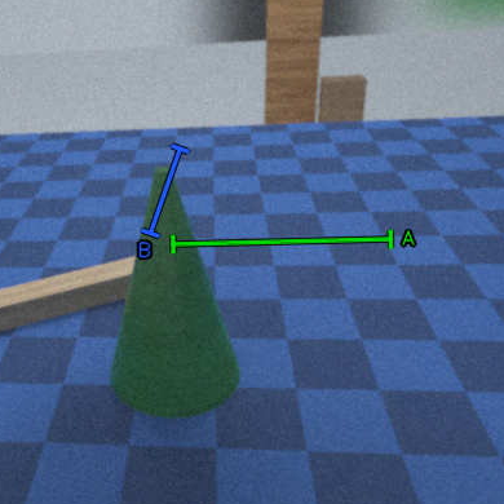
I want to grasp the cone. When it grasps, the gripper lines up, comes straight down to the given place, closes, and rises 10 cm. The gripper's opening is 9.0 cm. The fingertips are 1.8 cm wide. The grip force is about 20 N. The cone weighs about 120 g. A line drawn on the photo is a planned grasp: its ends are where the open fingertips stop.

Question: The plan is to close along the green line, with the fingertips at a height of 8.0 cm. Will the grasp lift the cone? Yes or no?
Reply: No
